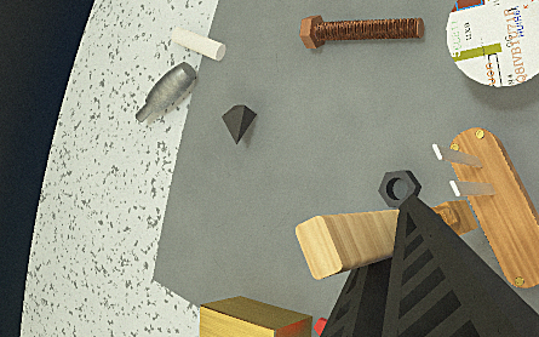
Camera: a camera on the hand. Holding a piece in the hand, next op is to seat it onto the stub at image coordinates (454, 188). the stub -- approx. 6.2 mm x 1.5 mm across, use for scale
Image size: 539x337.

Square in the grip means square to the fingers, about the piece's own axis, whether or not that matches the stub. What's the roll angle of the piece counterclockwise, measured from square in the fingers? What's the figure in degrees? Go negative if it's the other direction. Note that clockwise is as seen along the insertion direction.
-18.7

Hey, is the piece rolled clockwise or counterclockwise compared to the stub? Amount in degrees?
0.6 deg clockwise

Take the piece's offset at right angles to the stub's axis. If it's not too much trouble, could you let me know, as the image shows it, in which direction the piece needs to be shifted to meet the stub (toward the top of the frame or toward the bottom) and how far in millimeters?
Toward the top of the frame, 9.8 mm

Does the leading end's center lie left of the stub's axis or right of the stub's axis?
right

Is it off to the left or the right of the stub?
right

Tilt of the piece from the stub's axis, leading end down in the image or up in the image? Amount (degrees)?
0.3 deg up

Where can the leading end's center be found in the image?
(464,216)

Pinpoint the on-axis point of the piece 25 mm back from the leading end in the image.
(445,221)

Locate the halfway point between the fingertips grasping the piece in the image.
(398,225)

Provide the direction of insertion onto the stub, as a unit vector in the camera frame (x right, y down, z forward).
[0.41, 0.20, 0.89]

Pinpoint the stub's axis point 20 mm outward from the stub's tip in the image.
(438,188)

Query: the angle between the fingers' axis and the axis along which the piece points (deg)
31.9

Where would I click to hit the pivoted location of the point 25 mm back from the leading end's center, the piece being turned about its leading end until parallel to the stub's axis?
(444,221)

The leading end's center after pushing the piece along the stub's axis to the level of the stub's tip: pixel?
(468,216)

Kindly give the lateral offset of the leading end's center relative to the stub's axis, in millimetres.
10.9
